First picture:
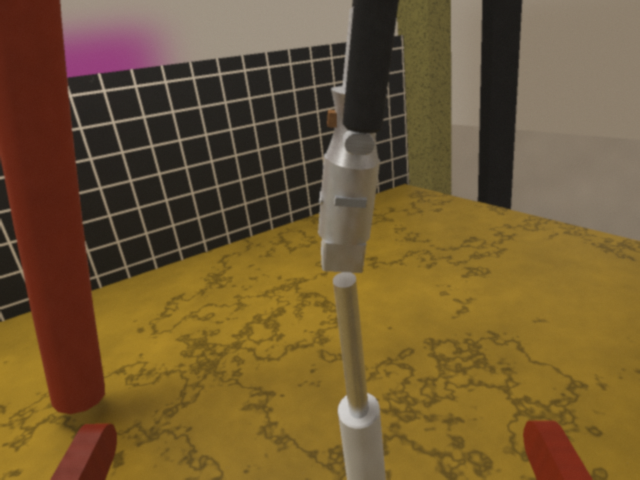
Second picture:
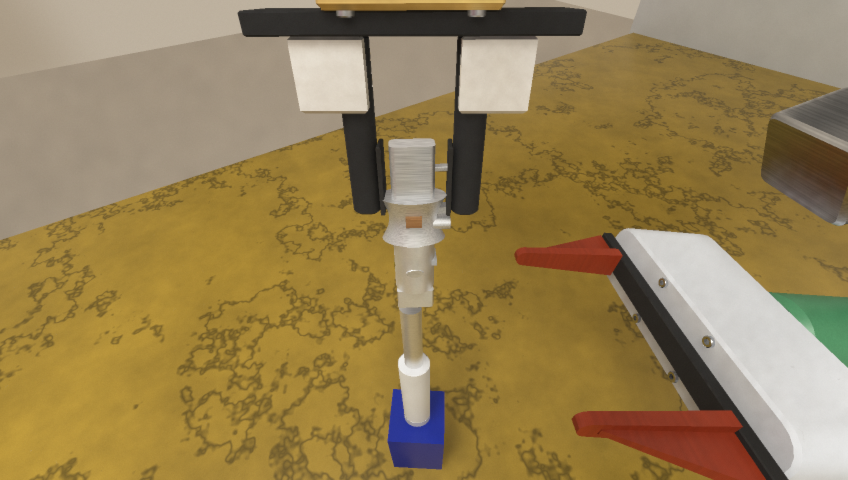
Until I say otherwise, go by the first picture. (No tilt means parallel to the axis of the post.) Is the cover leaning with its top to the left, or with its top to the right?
Top to the right
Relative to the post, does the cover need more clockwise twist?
Yes.
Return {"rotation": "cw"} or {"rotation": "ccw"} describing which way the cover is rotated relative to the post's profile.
{"rotation": "ccw"}
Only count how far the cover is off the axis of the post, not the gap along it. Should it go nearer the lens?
No
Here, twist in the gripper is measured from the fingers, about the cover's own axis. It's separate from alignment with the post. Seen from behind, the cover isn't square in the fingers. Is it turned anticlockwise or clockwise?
anticlockwise
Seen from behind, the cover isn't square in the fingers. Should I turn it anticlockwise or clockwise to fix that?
clockwise
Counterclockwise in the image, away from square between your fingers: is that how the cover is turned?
Yes
